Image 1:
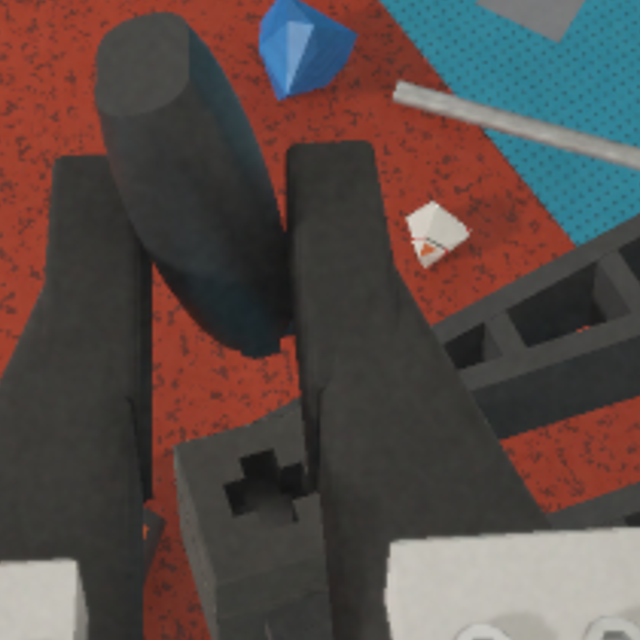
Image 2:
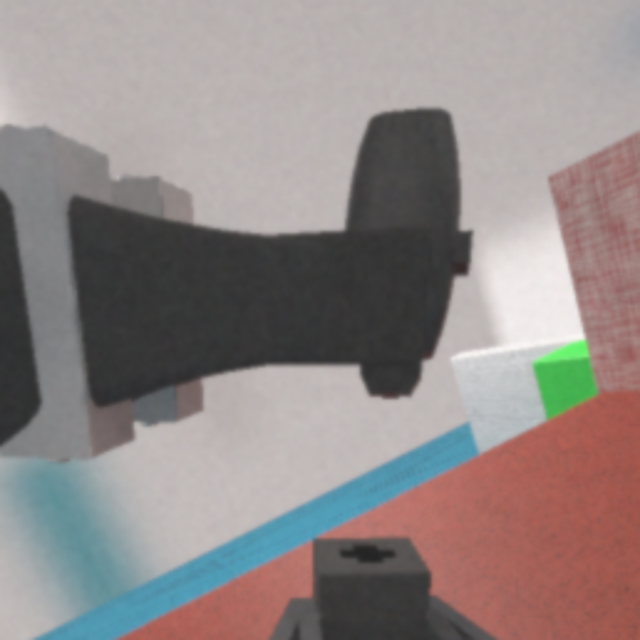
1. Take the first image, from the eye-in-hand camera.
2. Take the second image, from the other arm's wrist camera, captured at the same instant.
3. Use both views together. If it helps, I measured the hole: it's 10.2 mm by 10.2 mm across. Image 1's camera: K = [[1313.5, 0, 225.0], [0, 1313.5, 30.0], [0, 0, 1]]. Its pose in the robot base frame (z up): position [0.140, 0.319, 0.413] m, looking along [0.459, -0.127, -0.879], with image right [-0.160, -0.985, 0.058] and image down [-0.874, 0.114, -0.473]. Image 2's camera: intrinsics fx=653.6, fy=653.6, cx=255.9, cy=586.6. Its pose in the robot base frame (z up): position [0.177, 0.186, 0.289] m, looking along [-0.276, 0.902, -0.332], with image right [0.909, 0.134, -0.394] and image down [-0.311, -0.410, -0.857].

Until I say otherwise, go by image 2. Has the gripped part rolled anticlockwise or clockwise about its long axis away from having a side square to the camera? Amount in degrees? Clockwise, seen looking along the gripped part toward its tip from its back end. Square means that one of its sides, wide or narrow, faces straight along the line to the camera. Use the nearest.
Clockwise, 4°

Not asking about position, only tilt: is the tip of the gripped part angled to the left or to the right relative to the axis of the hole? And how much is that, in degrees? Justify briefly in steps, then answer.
Tip at (389, 396)
30 mm back along its center line: (403, 202)
If it were straight, that would be at (400, 187)
The difference has a component of 4.5 px to the right
At about 6.63 px/mm, that's 4.5 / 6.63 = 0.7 mm
Its back end leans asin(0.7 / 30) = 1° that way, so its tip points to the left
So: Left, 1°

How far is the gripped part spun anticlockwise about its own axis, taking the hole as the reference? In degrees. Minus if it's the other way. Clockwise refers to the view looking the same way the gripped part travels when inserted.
-14

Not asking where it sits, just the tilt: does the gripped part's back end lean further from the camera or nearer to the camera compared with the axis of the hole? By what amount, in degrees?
Further, 15°

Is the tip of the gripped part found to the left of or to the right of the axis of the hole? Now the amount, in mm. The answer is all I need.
Right, 2.5 mm

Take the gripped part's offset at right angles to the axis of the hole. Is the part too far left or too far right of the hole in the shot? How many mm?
Right, 2.5 mm
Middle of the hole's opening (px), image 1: (268, 489)
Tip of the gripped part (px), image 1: (266, 330)
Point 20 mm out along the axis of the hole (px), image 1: (266, 393)
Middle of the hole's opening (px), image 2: (367, 553)
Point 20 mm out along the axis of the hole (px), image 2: (372, 444)
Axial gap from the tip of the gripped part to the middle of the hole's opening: 28.1 mm
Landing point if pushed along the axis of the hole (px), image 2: (381, 554)
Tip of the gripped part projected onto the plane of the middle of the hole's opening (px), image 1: (268, 470)
